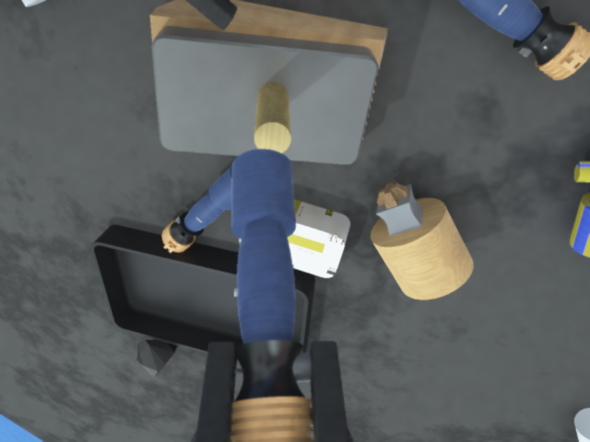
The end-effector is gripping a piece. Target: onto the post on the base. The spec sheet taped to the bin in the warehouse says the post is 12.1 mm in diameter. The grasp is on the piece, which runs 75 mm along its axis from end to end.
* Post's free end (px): (272,139)
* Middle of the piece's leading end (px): (261,167)
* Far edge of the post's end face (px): (272,155)
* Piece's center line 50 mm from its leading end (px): (267,334)
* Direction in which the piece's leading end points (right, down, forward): [-0.06, -0.87, 0.49]
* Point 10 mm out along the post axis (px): (272,154)
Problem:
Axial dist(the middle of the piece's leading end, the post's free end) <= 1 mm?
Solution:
No
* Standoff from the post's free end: 18 mm
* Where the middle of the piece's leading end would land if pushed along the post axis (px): (263,138)
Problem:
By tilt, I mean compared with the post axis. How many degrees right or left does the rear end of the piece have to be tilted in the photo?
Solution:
3° left.
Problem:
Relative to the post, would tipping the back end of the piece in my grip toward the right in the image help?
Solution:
No
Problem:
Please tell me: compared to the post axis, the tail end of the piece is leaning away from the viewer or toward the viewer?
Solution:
Away
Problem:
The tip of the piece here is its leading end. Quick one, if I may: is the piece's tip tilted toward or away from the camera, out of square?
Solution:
Toward
